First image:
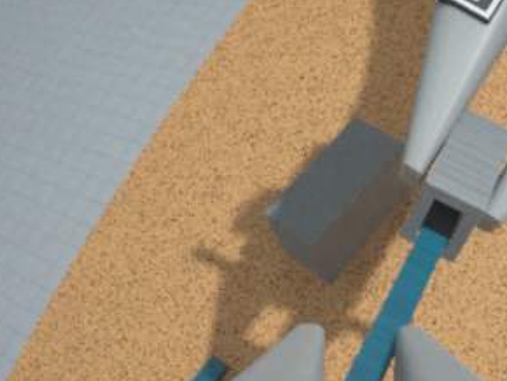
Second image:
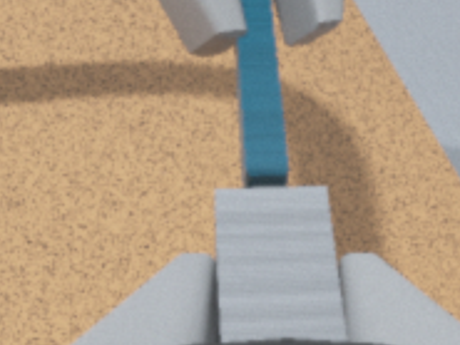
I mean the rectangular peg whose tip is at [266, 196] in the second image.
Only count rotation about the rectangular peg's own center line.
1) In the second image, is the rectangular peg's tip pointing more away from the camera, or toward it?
toward

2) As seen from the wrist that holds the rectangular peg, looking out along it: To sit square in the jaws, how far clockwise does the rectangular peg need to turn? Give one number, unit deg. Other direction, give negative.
-15
